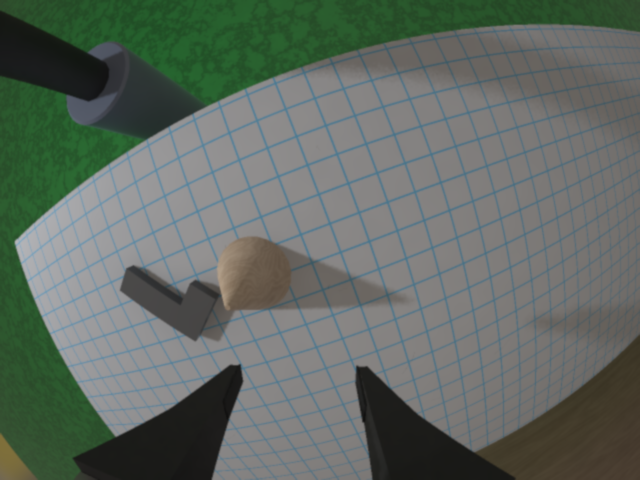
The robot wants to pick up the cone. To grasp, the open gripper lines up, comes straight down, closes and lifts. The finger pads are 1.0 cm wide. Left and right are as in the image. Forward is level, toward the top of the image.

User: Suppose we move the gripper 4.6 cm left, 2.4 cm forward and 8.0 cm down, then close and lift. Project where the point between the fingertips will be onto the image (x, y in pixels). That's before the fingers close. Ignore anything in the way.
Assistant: (238, 273)

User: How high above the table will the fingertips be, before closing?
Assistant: 5.2 cm

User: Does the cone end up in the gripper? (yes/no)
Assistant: no

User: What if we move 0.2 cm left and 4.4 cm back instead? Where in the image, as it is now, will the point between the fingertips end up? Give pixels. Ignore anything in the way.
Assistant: (298, 439)

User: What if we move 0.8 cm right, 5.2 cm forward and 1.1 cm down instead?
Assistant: (315, 255)
